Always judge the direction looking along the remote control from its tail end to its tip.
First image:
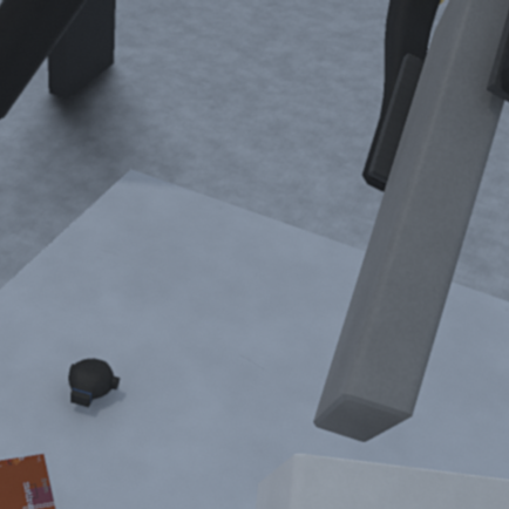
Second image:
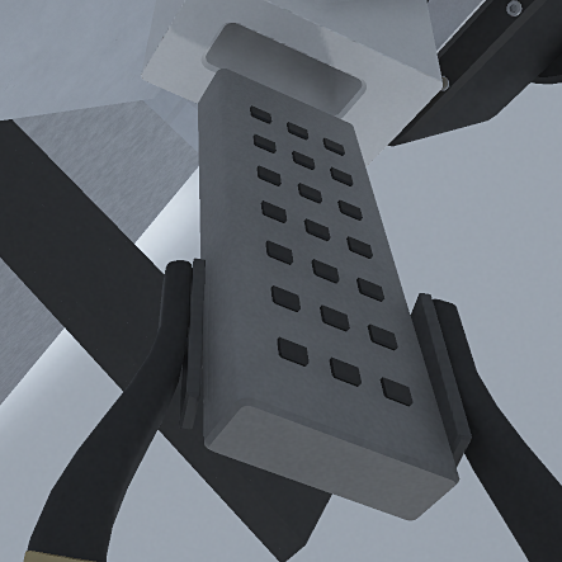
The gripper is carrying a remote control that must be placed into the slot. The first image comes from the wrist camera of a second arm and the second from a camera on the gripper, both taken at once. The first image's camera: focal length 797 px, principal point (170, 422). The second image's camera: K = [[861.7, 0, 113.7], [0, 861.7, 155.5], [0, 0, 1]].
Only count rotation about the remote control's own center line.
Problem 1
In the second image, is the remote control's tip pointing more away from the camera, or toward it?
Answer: Away
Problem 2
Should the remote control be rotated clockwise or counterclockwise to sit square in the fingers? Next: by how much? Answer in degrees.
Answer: Counterclockwise, 18°
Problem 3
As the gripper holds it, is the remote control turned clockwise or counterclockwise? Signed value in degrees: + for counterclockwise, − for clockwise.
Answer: -18
